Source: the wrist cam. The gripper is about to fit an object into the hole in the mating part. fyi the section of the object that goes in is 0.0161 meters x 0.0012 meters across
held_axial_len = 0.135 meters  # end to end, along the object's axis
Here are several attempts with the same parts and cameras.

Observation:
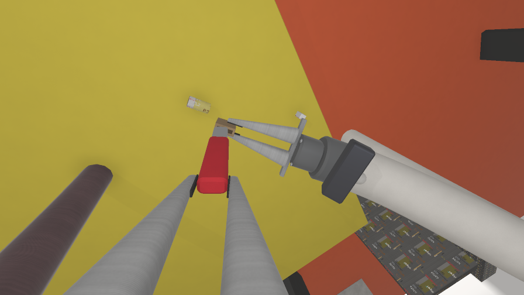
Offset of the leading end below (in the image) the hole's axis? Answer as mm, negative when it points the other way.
-4.1
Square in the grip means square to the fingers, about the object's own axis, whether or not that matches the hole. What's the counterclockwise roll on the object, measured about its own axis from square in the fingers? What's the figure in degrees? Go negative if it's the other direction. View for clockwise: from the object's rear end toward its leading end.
0
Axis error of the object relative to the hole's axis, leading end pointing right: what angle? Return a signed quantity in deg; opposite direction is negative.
-2
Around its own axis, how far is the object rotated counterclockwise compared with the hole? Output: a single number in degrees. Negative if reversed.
14
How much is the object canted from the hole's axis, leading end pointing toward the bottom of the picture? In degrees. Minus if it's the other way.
-3
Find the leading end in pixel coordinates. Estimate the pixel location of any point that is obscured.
(221, 127)
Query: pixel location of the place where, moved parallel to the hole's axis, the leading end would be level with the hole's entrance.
(221, 126)
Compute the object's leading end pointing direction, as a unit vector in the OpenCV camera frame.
[-0.14, -0.37, 0.92]

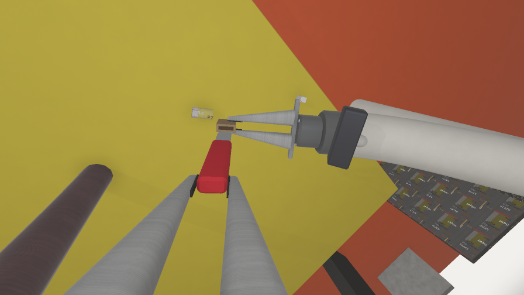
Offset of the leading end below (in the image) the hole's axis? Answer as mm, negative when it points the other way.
0.0
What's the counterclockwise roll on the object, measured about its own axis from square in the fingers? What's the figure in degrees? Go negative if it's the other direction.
0
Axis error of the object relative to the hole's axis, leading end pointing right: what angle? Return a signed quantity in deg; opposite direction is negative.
0
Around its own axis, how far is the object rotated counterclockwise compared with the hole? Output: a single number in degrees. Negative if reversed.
0
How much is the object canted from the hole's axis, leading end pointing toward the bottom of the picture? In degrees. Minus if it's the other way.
0
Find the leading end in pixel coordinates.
(225, 132)
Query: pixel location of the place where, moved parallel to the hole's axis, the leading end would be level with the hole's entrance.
(226, 128)
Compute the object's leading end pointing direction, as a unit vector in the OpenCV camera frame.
[-0.11, -0.32, 0.94]

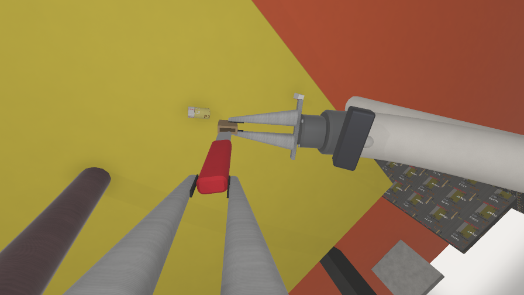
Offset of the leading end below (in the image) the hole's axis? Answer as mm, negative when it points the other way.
-0.2
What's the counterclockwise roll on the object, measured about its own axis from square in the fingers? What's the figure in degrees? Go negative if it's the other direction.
9
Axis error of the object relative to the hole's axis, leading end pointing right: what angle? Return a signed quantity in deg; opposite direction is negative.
2
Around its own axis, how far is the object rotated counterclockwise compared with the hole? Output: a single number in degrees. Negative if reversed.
9
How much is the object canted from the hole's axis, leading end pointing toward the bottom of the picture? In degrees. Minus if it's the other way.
1
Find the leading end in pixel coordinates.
(225, 132)
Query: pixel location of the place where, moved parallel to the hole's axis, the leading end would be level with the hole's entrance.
(225, 129)
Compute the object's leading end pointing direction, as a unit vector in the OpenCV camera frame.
[-0.11, -0.32, 0.94]

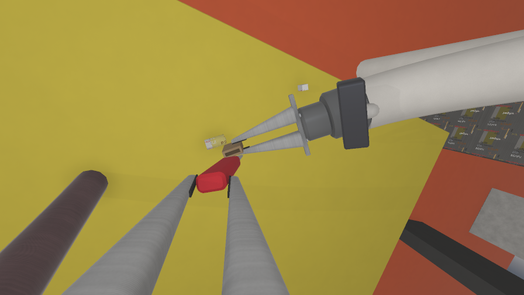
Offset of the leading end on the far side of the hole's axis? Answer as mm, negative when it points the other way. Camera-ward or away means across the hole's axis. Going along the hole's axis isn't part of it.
1.2
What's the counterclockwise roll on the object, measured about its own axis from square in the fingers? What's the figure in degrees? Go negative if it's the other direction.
13
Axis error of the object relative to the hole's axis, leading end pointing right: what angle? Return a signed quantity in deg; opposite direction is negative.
7
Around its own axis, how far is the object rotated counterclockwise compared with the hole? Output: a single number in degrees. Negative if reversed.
-10
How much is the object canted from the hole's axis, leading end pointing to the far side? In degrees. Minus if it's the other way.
10
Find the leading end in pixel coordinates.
(237, 155)
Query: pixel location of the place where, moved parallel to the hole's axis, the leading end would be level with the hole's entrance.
(237, 154)
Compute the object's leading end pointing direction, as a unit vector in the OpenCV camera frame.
[0.01, -0.09, 1.00]

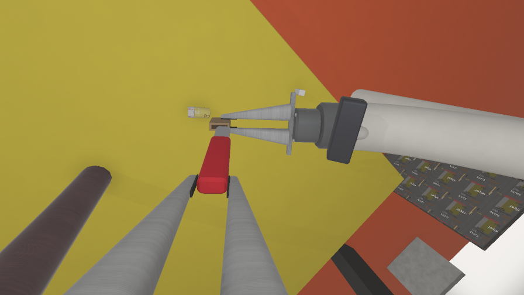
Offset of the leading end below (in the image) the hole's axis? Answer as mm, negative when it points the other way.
-2.5
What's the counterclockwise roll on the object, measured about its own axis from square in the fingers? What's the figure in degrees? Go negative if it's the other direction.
0
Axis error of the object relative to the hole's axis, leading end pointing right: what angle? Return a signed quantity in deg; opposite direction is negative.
0
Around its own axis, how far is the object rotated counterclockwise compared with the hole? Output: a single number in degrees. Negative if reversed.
-3
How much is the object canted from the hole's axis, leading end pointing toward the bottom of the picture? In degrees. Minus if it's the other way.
-2
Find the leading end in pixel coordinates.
(223, 126)
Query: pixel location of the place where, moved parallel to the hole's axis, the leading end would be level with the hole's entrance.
(224, 124)
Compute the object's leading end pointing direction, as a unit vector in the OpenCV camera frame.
[-0.11, -0.37, 0.92]

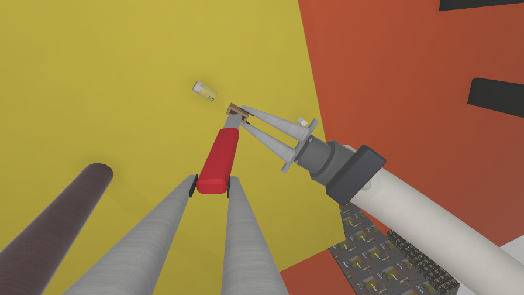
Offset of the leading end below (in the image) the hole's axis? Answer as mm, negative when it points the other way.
-1.0
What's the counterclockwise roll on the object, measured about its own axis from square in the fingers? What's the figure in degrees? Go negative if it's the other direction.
9
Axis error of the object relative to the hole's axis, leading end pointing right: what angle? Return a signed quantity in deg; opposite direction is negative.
6
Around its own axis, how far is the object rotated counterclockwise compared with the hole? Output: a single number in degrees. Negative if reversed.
33
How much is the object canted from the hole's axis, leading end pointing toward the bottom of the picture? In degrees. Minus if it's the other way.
-10
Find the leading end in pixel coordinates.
(235, 114)
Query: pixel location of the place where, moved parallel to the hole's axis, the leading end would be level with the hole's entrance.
(235, 114)
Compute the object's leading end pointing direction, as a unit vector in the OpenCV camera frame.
[0.00, -0.48, 0.88]

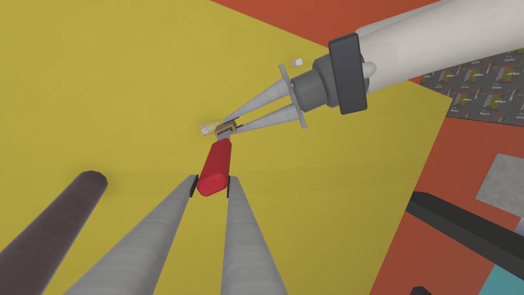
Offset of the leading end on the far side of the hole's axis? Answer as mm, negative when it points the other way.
0.2
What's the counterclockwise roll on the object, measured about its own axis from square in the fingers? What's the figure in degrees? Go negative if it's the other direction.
29
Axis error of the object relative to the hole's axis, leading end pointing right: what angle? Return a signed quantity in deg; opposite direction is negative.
0
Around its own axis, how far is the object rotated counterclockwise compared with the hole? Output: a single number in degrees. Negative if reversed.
0
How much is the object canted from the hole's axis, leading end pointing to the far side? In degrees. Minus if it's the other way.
0
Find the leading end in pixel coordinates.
(225, 132)
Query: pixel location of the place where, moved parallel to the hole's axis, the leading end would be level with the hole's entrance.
(225, 132)
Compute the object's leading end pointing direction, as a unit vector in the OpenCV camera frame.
[-0.11, -0.32, 0.94]
